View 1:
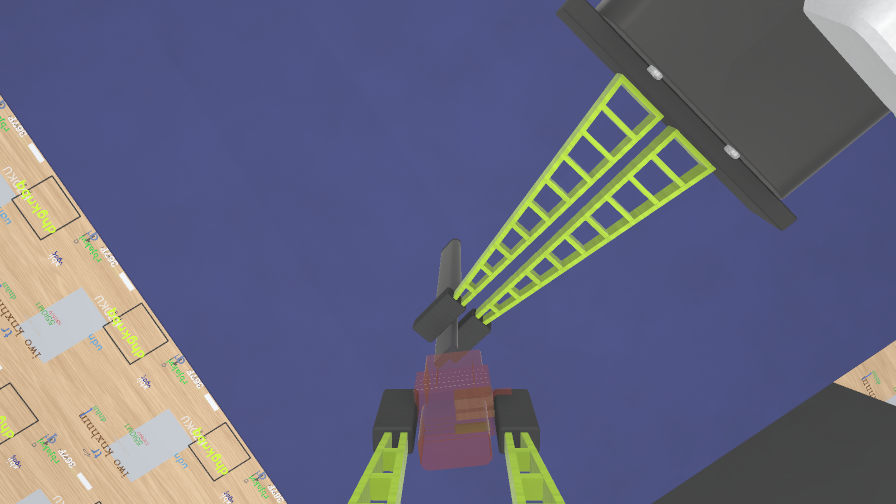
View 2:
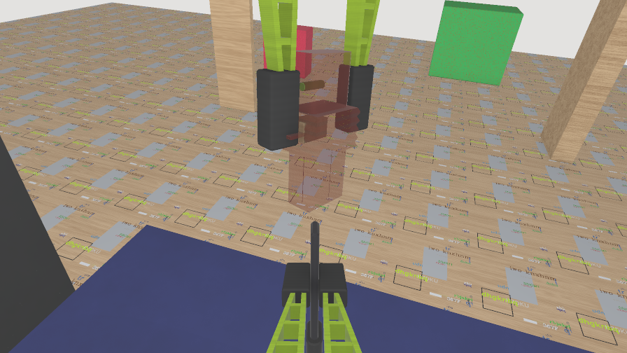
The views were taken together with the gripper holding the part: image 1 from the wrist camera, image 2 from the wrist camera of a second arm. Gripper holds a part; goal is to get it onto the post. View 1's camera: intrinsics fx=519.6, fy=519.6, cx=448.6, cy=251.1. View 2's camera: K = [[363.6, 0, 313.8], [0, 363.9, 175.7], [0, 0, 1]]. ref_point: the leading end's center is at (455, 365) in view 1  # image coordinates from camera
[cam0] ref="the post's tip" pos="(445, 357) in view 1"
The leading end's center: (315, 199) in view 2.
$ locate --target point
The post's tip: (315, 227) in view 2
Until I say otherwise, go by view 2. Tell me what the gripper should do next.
Tilt the part's back end 2.4 degrees to the left and 3.2 degrees further from the camera, pivoting on its leading end. Roll it 41.4 degrees anticlockwise, as seen from its back end. Shift the part 5.2 mm further from the camera. Then guide it straight on.
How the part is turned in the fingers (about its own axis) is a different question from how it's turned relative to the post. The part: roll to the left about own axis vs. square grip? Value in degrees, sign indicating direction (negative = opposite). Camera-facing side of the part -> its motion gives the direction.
-6.6
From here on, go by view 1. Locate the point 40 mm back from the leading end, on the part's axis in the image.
(455, 433)
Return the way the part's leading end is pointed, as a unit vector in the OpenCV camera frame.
[0.01, -0.20, 0.98]
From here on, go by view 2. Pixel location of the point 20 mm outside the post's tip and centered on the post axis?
(315, 175)
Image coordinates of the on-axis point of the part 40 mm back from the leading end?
(322, 77)
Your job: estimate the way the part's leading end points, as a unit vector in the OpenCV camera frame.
[-0.05, 0.91, 0.40]
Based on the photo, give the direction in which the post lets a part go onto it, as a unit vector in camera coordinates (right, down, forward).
[0.00, 0.94, 0.35]
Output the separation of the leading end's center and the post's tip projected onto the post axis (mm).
13.4 mm
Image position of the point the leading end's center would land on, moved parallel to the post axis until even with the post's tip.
(315, 234)
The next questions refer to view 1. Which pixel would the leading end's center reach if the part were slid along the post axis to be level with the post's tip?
(455, 347)
